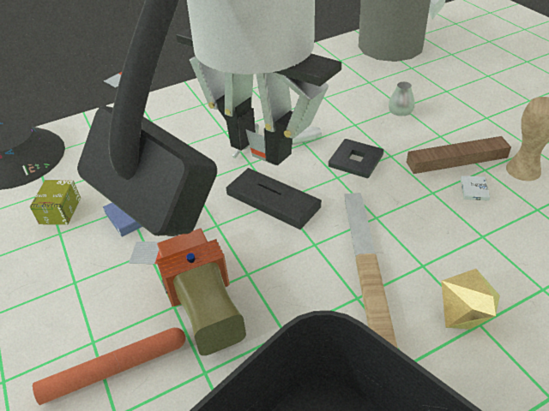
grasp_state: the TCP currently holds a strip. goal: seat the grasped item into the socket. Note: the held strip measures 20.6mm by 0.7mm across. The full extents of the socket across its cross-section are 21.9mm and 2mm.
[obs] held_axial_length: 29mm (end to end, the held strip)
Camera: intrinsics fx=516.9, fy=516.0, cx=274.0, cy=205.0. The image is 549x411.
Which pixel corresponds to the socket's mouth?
(269, 188)

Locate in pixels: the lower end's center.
(264, 160)

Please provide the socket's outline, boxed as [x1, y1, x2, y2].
[257, 183, 281, 194]

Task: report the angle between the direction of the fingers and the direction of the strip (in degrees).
16 deg

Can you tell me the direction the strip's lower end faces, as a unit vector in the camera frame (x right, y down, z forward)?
[0.12, 0.55, 0.83]

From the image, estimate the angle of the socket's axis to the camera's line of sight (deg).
48 deg

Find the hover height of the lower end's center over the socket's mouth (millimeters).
29.2 mm

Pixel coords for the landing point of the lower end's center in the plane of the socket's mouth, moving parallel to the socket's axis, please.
(266, 190)

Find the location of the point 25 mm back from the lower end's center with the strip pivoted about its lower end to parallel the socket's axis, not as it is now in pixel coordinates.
(262, 132)

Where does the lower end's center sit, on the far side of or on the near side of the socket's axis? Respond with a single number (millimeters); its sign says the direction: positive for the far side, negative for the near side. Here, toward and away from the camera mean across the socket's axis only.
-1.1

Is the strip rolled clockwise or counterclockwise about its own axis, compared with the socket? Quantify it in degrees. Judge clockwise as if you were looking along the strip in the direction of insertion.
counterclockwise, 4 deg

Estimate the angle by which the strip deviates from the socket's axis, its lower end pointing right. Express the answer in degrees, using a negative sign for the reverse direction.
5

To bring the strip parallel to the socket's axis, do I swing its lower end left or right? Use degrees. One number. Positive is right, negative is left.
-5

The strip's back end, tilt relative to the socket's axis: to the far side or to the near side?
near side

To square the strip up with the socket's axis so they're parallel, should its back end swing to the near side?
no
